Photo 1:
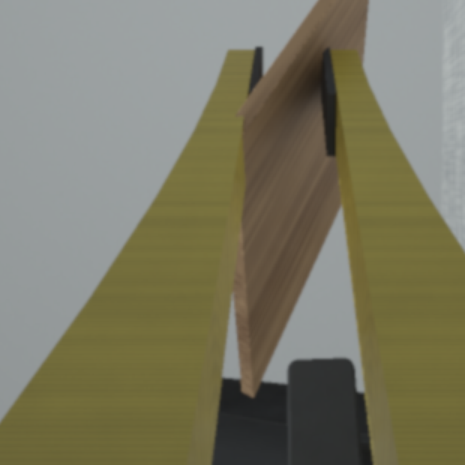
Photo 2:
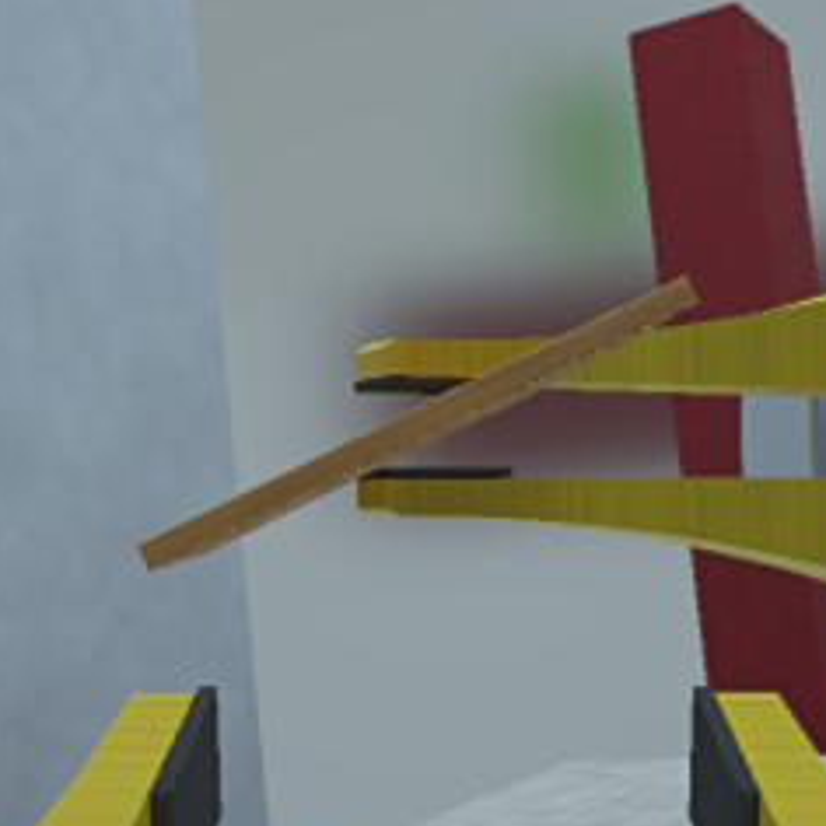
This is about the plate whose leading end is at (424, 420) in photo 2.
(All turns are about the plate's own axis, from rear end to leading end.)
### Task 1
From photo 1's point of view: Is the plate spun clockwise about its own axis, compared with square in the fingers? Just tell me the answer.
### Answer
Yes
